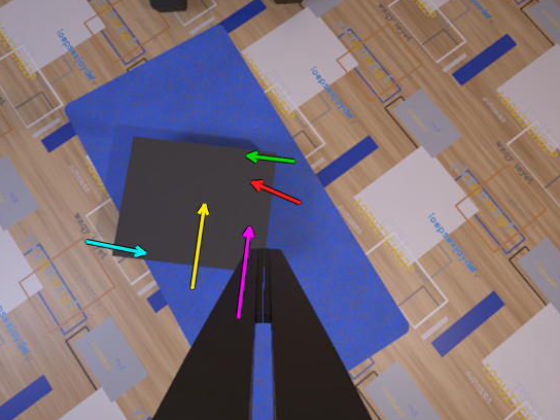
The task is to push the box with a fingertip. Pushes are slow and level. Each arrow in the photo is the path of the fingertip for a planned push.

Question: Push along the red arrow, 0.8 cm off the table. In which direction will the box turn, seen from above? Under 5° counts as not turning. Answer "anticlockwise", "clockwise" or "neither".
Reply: anticlockwise
